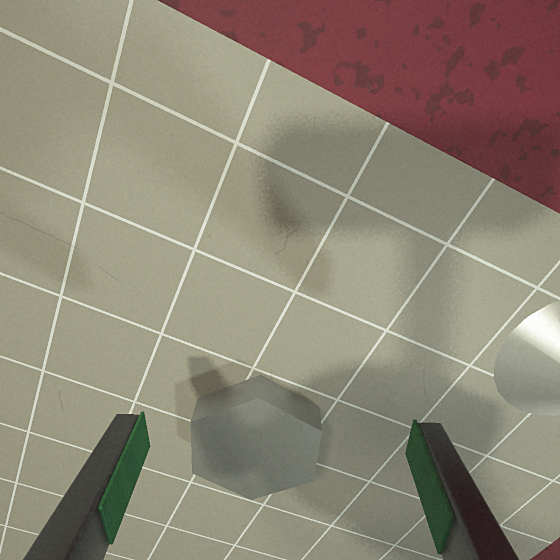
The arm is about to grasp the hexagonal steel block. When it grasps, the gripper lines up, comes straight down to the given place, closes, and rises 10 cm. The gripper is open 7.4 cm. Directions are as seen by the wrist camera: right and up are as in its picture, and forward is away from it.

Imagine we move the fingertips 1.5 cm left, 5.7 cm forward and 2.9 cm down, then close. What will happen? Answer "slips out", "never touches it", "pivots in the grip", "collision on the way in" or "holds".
holds

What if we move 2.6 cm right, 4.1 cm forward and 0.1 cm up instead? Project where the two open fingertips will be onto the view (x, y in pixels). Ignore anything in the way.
[249, 386] and [439, 391]

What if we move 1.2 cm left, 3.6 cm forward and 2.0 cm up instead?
[150, 338] and [346, 344]

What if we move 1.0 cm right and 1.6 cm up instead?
[181, 371] and [442, 378]

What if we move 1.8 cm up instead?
[147, 366] and [408, 374]
